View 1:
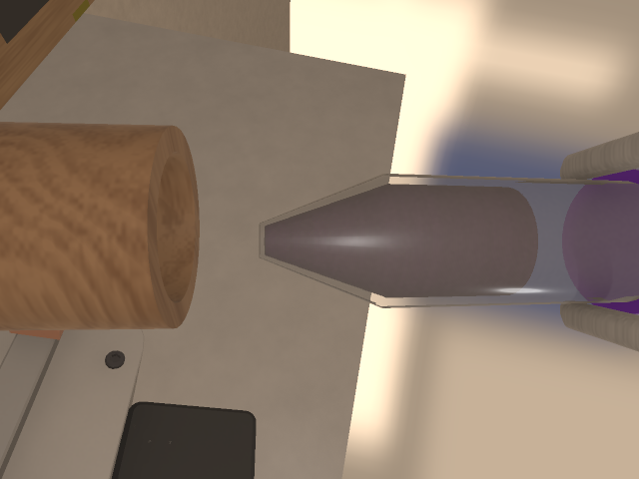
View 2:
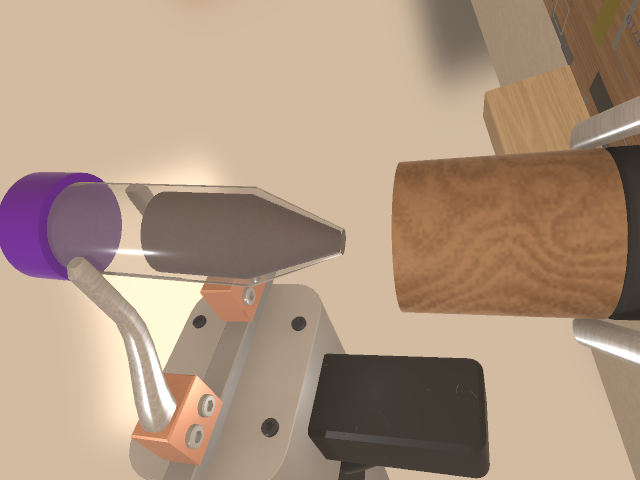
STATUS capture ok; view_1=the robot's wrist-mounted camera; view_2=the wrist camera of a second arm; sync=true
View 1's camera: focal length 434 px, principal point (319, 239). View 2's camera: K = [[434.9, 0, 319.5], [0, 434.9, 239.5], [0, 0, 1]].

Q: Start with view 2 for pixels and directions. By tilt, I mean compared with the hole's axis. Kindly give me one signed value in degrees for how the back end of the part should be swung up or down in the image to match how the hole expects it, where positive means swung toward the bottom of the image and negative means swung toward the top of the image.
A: +4°
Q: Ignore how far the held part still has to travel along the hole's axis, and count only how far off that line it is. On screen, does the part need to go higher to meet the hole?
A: Yes
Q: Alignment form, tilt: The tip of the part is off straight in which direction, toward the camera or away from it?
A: The tip is off straight by 4° away from the camera.
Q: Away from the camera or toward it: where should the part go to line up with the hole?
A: Away from it
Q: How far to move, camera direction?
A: 2 mm away from the camera.
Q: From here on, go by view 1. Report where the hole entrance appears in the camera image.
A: (179, 227)
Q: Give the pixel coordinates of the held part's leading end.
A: (259, 240)
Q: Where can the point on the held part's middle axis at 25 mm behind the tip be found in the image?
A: (421, 241)
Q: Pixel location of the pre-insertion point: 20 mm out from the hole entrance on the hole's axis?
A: (319, 228)
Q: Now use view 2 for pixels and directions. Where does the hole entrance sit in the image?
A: (403, 237)
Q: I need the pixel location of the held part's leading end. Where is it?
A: (343, 241)
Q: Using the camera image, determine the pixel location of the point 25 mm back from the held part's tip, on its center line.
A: (224, 235)
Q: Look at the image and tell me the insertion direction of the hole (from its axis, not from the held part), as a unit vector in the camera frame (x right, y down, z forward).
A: [0.95, -0.02, -0.31]
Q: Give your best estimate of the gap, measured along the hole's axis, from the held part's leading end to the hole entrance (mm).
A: 11 mm
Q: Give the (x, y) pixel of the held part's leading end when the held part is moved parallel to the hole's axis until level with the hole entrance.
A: (401, 241)
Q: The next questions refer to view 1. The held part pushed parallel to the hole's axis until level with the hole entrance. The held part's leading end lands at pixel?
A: (180, 240)
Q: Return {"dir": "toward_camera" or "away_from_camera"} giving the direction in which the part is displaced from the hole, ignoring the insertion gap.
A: {"dir": "away_from_camera"}
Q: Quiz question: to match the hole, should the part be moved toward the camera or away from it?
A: Toward it
